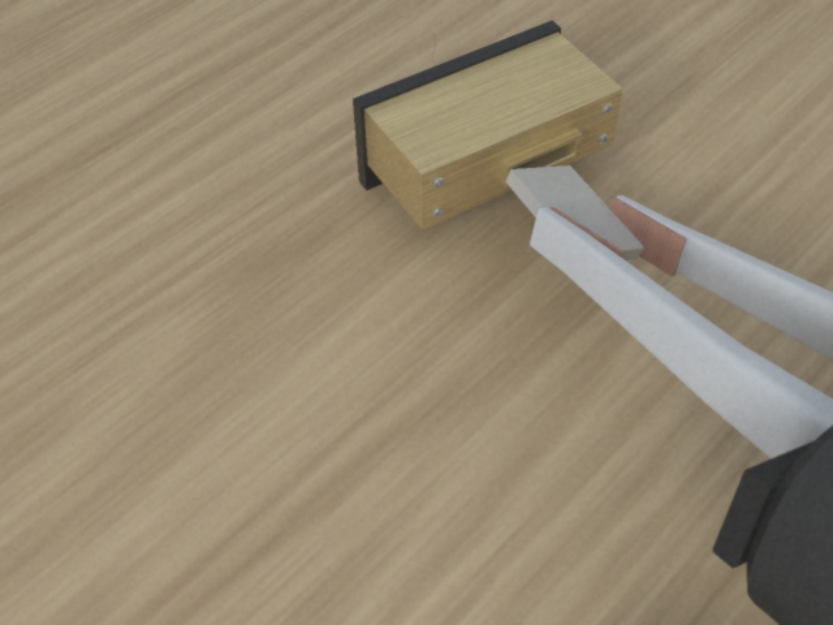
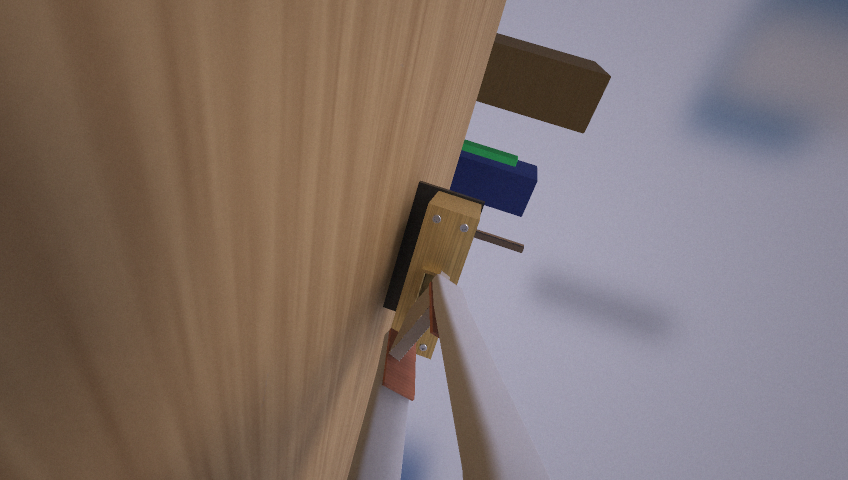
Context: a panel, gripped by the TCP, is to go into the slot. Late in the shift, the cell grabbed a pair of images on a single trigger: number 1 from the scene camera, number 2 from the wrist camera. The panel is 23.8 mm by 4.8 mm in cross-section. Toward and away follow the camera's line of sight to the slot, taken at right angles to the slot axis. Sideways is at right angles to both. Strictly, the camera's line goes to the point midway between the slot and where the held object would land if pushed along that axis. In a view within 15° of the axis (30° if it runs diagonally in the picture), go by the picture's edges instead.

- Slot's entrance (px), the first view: (544, 161)
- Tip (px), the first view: (538, 173)
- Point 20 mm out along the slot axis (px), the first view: (582, 199)
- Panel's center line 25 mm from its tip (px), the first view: (582, 224)
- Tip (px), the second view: (429, 293)
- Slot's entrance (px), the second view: (423, 299)
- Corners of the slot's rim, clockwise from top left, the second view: (425, 274), (436, 277), (421, 323), (410, 319)
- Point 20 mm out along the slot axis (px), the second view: (415, 319)
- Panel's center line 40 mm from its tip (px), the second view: (413, 334)
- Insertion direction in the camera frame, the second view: [0.17, -0.28, 0.95]
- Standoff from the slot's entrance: 4.8 mm
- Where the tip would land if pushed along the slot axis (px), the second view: (431, 288)
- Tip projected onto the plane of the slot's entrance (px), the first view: (529, 164)

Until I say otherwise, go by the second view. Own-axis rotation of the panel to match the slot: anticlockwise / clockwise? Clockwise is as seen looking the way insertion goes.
Anticlockwise

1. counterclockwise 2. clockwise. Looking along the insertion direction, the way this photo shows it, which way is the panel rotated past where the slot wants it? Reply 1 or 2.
2

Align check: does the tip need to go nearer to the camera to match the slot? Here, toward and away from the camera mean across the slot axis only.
No

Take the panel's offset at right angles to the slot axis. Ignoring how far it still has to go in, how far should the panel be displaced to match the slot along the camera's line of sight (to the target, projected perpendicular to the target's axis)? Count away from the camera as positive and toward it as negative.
+6.3 mm

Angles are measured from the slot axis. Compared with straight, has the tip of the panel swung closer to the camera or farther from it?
farther

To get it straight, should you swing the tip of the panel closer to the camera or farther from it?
closer

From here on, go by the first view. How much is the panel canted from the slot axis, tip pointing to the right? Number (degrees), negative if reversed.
3

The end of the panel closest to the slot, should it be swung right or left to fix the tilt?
It should be swung left.
